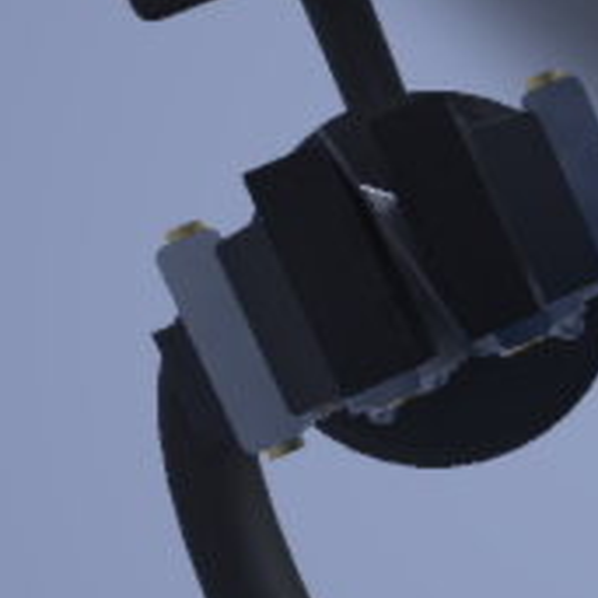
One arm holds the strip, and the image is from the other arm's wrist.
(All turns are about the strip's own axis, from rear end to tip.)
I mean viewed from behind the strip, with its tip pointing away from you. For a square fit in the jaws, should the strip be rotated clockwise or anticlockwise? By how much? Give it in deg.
Anticlockwise, 10°
